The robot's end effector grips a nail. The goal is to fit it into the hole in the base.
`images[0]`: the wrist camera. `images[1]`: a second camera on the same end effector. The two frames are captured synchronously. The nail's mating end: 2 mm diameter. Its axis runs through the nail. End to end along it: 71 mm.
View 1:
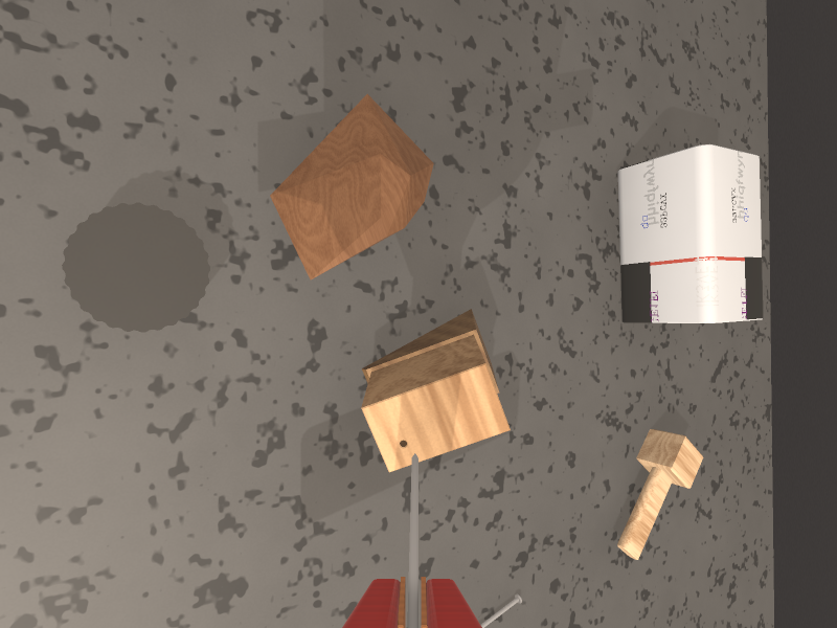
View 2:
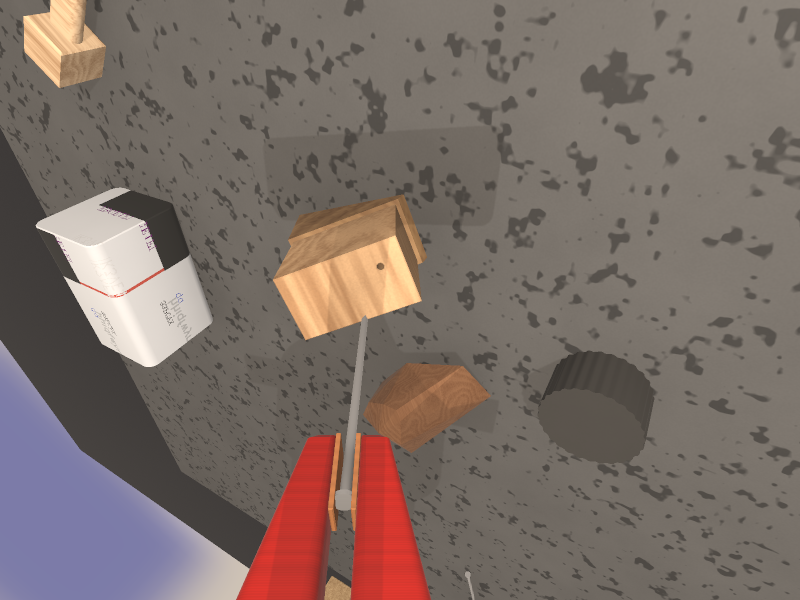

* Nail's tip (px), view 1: (415, 453)
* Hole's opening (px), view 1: (403, 444)
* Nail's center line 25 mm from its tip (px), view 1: (414, 500)
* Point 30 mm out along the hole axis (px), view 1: (400, 491)
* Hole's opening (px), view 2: (380, 266)
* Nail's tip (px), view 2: (365, 315)
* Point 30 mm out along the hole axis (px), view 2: (377, 307)
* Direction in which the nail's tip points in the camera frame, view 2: [-0.01, -0.45, 0.89]
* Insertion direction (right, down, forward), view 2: [-0.01, -0.45, 0.89]
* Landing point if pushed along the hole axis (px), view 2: (368, 286)
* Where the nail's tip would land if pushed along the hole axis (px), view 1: (415, 424)

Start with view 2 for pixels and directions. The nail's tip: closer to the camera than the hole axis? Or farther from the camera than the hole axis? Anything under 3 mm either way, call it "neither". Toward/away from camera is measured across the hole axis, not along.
Farther

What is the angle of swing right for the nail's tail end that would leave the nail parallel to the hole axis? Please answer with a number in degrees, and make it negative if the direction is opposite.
0

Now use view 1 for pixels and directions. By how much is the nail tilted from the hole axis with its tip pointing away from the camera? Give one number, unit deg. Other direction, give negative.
0
